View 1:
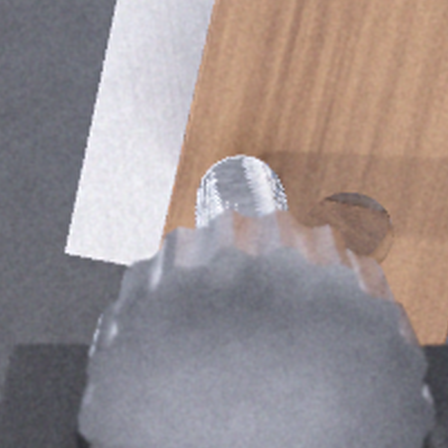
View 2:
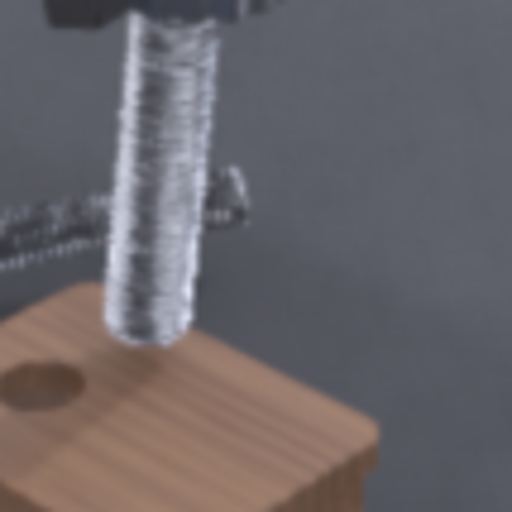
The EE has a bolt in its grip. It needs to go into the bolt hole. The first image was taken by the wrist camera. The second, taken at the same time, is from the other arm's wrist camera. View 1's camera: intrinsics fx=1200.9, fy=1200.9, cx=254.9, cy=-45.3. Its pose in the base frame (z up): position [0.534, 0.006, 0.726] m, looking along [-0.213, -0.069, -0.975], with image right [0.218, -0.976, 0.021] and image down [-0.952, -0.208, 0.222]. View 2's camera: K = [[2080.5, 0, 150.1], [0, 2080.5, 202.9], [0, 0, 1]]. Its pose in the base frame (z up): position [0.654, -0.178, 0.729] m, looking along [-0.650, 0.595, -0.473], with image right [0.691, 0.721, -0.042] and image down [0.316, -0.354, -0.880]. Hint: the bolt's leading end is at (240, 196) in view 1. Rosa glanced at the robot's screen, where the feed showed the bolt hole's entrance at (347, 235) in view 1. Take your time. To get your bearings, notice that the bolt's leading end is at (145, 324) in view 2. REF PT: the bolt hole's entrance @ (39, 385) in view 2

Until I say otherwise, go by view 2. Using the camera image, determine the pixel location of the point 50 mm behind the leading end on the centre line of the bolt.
(176, 13)
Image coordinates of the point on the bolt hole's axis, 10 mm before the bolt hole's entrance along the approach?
(34, 324)
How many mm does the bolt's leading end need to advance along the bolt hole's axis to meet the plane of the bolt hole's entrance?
4 mm
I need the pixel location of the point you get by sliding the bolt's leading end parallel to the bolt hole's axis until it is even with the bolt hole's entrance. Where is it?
(147, 350)
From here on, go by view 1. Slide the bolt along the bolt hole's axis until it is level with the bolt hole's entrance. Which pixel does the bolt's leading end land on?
(240, 183)
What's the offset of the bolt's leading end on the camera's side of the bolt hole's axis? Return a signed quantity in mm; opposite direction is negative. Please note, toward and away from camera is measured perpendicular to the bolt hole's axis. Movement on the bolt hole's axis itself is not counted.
10
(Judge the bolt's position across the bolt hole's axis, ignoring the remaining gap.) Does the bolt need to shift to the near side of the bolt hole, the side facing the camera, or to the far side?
far
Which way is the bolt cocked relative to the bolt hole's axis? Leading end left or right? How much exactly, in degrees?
Left, 2 degrees
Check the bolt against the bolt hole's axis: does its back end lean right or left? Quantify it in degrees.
Right, 2 degrees
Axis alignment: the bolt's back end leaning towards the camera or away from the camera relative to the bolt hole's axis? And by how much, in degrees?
Towards, 9 degrees
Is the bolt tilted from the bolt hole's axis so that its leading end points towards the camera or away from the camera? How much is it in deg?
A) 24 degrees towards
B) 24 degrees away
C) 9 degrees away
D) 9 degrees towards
C
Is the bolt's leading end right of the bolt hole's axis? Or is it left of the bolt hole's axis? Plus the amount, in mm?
Left, 14 mm
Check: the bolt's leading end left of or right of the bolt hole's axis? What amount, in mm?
Left, 14 mm
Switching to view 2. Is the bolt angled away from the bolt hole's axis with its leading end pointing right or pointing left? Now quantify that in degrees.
Left, 7 degrees
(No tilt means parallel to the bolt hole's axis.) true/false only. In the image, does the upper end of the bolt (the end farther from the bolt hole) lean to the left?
false
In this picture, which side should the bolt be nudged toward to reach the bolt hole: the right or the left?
It should be nudged toward the left.
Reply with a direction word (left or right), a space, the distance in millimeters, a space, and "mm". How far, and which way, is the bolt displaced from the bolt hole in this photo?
right 15 mm
